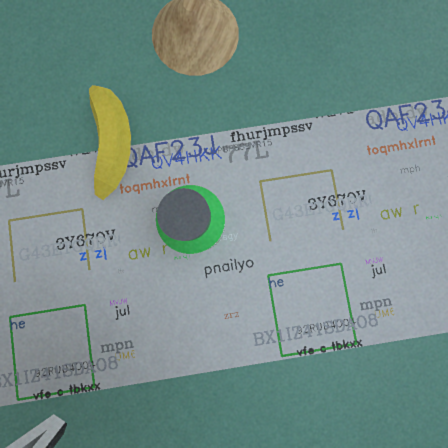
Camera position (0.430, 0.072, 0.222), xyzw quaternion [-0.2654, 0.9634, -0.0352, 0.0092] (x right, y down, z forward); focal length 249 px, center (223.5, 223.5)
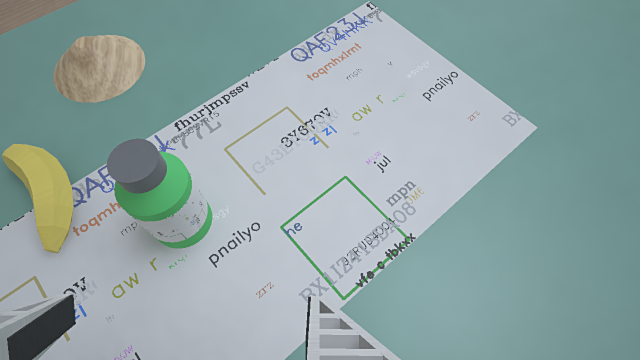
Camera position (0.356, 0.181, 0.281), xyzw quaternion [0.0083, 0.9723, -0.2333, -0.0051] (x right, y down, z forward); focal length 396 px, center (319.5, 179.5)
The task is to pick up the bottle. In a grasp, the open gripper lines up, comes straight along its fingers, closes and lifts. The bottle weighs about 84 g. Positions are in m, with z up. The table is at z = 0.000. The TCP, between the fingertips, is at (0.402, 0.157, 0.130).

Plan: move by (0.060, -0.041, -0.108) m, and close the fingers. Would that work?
No.
